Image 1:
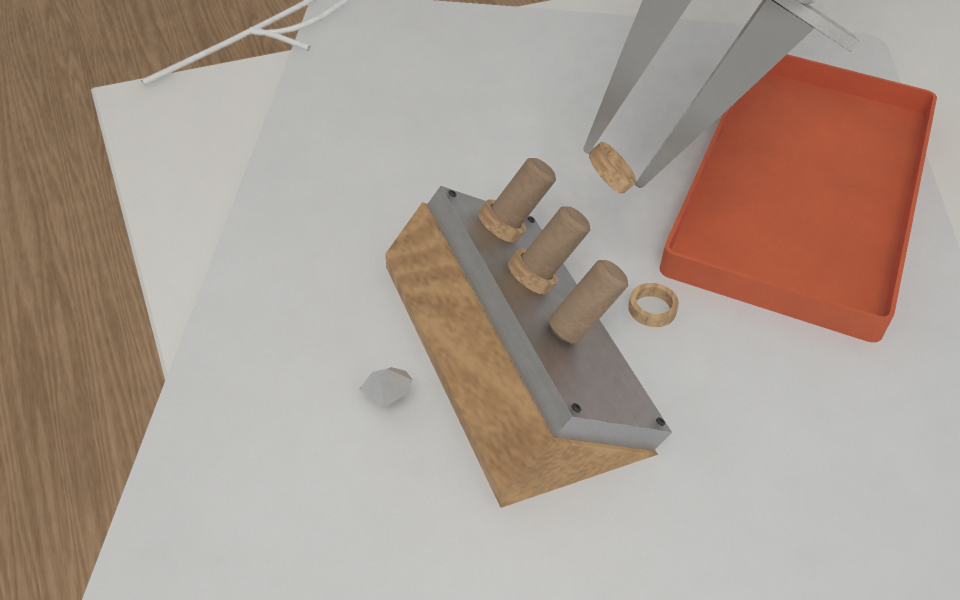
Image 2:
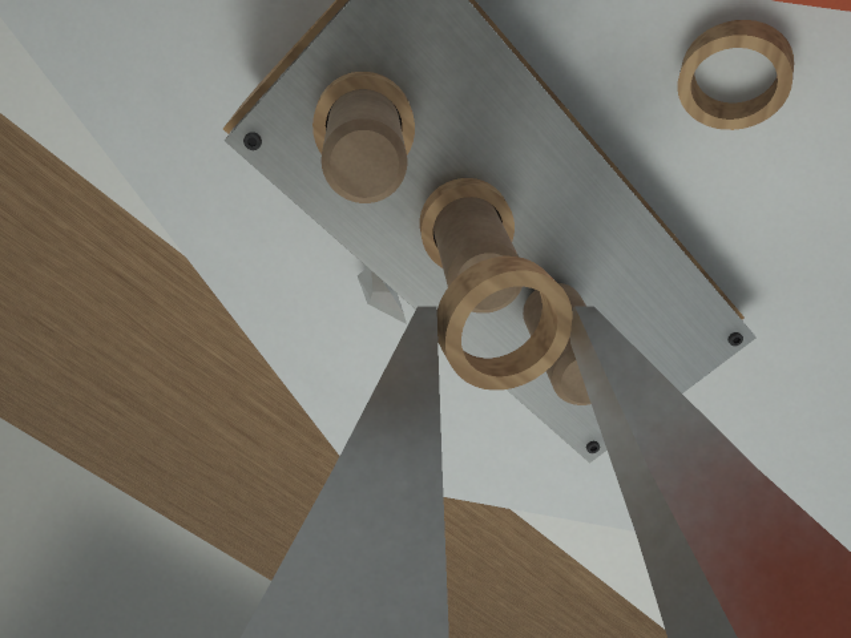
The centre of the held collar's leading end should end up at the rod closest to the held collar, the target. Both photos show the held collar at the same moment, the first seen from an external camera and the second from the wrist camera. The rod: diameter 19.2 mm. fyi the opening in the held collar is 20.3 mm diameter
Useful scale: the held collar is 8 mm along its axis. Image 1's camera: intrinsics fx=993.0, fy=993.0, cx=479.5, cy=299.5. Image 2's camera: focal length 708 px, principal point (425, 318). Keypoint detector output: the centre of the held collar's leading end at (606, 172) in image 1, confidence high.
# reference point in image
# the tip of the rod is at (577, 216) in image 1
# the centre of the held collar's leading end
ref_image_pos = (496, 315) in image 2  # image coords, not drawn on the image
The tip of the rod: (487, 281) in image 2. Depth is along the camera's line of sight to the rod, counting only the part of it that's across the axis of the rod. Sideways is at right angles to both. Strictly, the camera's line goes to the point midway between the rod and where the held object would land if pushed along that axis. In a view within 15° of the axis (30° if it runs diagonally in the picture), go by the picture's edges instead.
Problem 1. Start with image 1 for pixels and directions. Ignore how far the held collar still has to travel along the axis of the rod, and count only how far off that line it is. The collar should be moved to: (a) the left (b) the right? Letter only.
b

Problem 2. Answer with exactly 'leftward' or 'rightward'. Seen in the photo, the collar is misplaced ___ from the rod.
leftward

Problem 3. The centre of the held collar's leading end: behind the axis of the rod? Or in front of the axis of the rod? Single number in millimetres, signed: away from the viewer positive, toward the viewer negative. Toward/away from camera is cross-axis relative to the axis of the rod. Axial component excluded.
4.1

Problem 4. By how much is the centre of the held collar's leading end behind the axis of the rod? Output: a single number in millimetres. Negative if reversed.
4.1

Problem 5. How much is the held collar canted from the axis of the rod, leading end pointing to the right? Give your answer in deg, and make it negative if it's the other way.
-11

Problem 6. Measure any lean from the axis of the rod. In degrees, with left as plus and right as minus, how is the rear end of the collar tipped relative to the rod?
-11°
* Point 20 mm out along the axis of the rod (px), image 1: (601, 186)
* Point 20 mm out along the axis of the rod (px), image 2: (501, 320)
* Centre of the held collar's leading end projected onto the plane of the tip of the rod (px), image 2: (478, 266)
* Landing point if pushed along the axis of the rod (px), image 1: (575, 211)
